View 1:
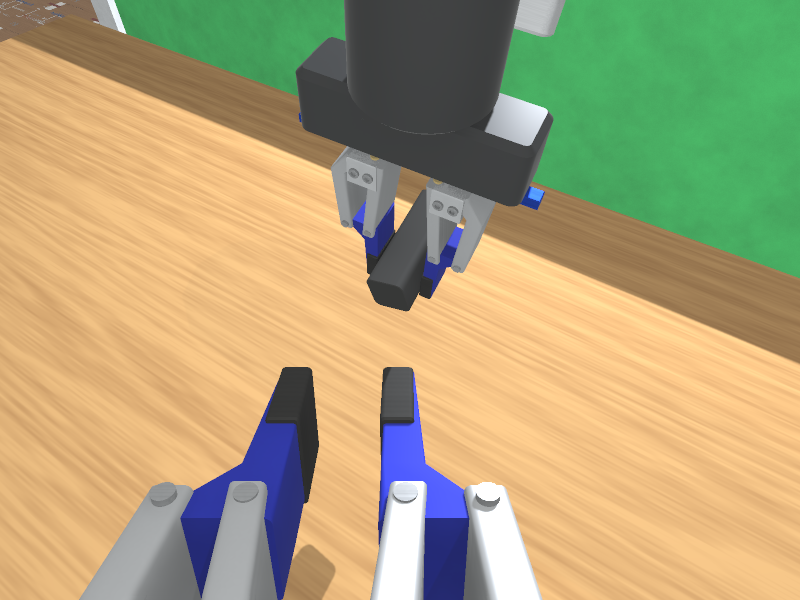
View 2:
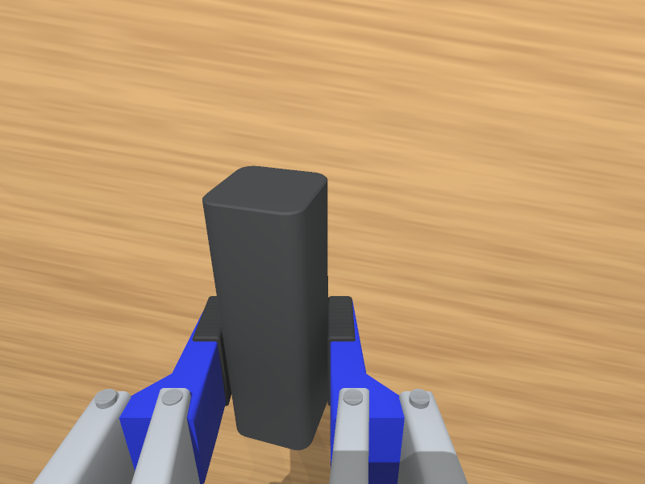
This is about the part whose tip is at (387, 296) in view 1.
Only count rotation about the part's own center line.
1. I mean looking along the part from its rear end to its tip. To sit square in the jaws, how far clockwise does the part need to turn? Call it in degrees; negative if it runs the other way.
-17
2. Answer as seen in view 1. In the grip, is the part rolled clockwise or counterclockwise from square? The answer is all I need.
counterclockwise
